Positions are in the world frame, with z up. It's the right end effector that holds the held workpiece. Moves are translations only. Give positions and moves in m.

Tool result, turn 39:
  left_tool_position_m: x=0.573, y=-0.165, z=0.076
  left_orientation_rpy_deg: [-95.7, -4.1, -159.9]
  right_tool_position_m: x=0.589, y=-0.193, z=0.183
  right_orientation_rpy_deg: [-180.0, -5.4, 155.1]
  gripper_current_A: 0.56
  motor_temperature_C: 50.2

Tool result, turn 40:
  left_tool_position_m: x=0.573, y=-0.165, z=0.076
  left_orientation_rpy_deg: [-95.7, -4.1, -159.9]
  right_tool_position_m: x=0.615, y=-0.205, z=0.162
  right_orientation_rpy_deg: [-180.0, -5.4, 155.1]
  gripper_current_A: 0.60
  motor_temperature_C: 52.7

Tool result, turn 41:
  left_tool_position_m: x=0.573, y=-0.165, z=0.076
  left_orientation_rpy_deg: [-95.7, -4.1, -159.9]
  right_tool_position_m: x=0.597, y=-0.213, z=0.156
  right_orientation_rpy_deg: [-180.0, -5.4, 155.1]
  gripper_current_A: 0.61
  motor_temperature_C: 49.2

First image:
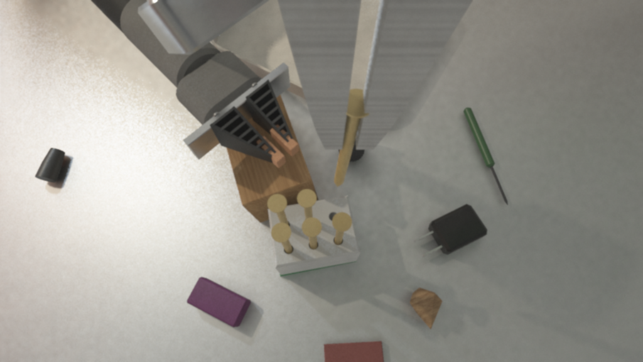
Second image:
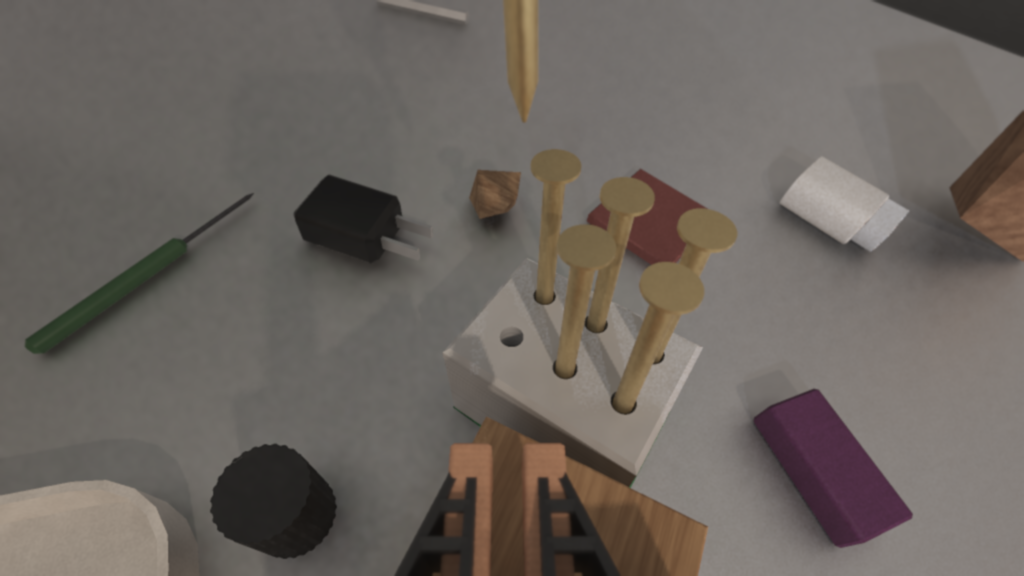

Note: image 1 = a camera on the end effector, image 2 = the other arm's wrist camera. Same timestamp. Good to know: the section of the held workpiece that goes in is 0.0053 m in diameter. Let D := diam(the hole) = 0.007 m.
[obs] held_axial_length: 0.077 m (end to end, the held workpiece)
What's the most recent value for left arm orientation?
[-95.7, -4.1, -159.9]
